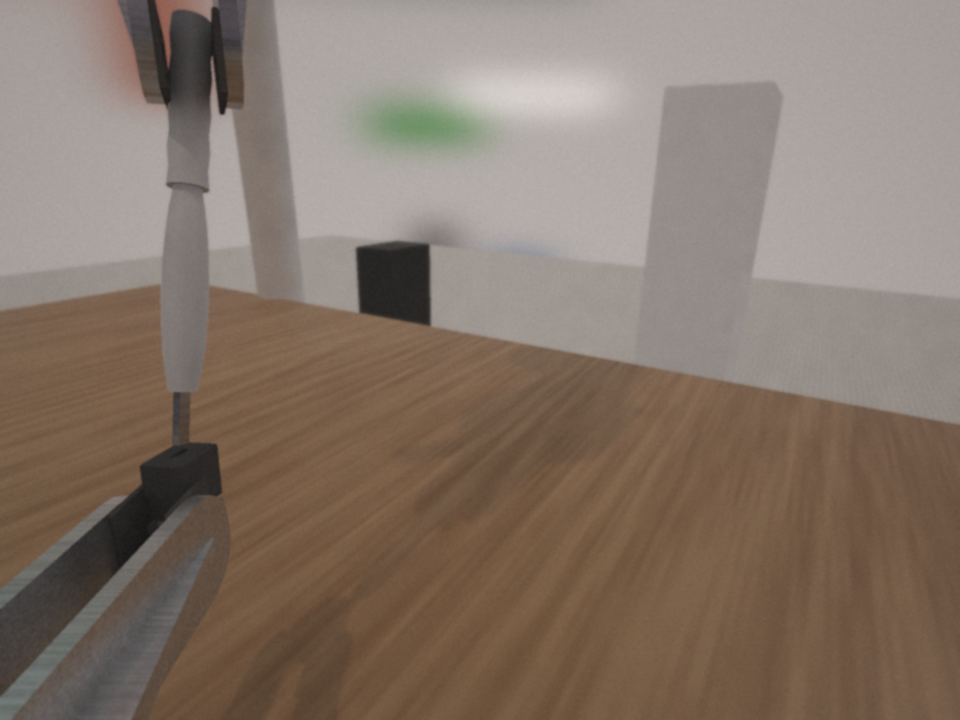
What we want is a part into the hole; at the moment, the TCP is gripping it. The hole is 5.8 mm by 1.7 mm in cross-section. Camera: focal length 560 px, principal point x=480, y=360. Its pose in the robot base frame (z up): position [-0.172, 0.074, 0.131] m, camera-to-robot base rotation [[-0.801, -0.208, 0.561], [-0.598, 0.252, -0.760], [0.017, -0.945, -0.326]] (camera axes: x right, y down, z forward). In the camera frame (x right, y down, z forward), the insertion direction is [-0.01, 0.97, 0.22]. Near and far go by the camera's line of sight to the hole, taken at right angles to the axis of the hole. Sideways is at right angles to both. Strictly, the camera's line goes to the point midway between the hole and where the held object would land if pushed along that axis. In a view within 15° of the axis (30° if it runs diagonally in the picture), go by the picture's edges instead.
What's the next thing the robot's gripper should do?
Tilt the part's tail end 7° left and 10° towards the camera, pivoting on its tip. Move the part 0.5 mm left and 2.4 mm away from the camera. Then slide it straight in.
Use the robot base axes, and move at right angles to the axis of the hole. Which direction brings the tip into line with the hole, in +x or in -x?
+x
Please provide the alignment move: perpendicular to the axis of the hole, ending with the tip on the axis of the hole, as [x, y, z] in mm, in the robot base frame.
[2.4, -0.5, -0.2]
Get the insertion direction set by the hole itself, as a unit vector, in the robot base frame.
[-0.07, 0.08, -0.99]
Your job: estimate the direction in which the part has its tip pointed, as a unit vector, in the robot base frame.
[-0.17, 0.26, -0.95]
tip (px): x=181, y=444
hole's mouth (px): x=180, y=453
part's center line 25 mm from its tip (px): x=184, y=327
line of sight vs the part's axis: 81°
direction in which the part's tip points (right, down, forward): [-0.03, 1.00, 0.02]
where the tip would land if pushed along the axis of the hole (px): x=183, y=456
